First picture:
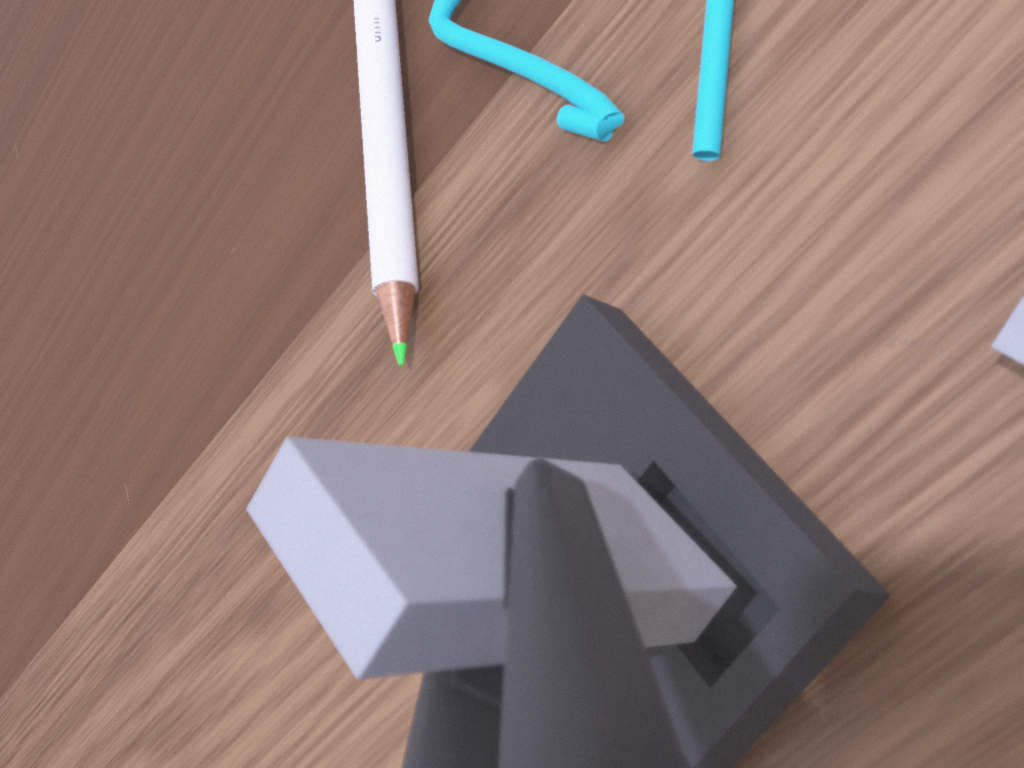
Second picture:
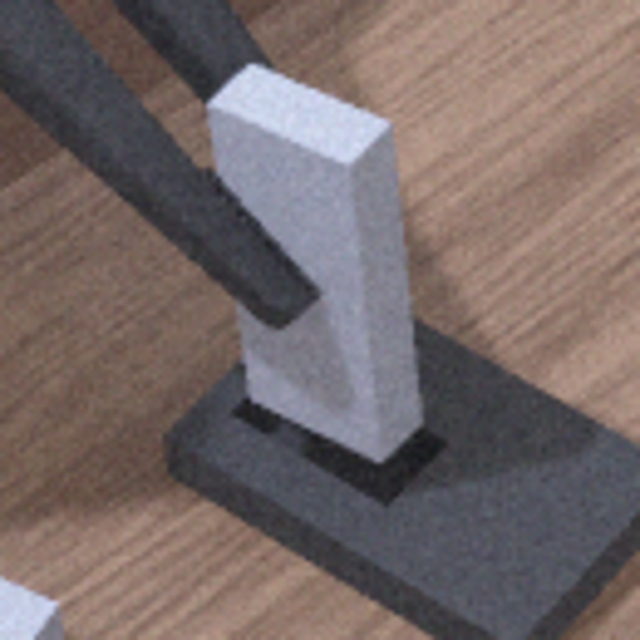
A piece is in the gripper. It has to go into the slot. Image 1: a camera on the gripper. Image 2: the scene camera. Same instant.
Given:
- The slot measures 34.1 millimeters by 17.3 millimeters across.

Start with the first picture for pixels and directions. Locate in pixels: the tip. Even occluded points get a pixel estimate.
(656, 550)
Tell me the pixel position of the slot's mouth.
(680, 569)
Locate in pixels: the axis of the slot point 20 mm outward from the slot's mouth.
(602, 557)
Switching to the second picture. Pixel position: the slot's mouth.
(339, 428)
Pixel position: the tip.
(335, 412)
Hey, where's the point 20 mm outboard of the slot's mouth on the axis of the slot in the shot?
(334, 353)
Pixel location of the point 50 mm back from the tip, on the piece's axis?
(309, 194)
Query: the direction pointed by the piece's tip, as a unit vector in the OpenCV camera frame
[0.09, 0.67, 0.73]
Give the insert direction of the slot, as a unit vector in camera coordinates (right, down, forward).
[0.05, 0.60, 0.80]
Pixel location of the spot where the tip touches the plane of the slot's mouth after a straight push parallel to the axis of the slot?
(337, 438)
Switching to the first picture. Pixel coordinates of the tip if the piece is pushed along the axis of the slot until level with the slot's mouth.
(683, 555)
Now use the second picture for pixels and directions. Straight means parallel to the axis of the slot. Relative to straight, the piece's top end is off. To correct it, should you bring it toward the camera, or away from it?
toward
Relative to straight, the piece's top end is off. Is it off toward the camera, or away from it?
away
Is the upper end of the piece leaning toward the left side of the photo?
Yes
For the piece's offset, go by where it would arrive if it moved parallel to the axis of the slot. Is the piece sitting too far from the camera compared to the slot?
No
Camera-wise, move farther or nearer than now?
Farther
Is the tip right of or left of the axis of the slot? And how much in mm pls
0 mm
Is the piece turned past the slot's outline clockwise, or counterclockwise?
counterclockwise
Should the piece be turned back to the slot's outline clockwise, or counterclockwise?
clockwise
